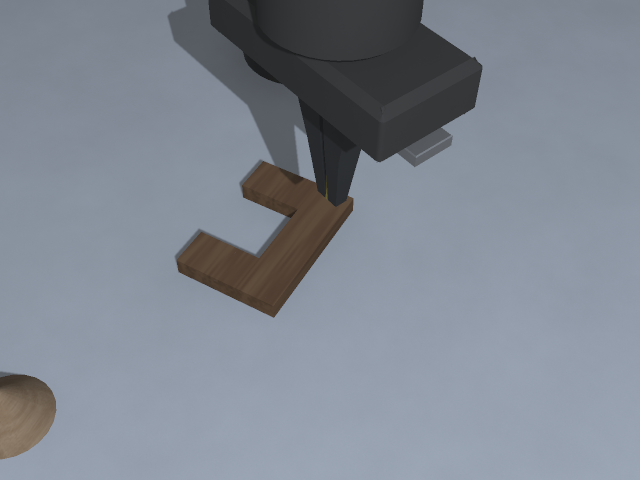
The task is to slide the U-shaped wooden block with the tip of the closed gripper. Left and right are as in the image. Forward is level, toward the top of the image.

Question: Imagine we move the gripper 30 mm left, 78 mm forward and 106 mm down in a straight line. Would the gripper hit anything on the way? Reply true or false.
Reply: true
